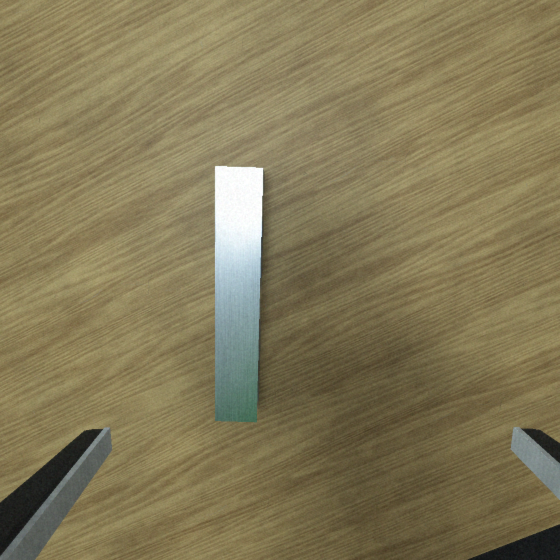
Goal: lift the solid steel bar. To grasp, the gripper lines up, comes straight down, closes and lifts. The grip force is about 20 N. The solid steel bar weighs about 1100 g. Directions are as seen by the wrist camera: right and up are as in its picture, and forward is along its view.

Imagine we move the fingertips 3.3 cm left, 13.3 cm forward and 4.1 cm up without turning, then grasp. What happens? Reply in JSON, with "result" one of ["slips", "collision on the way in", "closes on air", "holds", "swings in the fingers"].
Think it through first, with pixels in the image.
Open fingertips: (157, 282) and (325, 281)
Their height above the table: 3.3 cm
Way in: clear.
Between the pads: nothing. They close 0.5 cm short of it.
Answer: {"result": "closes on air"}

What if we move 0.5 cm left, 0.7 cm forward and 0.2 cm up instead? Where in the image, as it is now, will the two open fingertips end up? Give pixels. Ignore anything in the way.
(106, 420) and (480, 420)

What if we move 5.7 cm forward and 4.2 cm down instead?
(174, 477) and (425, 476)

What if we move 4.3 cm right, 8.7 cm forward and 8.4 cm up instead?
(276, 196) and (487, 196)

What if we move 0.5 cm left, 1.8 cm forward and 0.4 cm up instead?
(122, 400) and (460, 400)

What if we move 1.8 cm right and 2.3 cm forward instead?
(197, 407) and (519, 406)
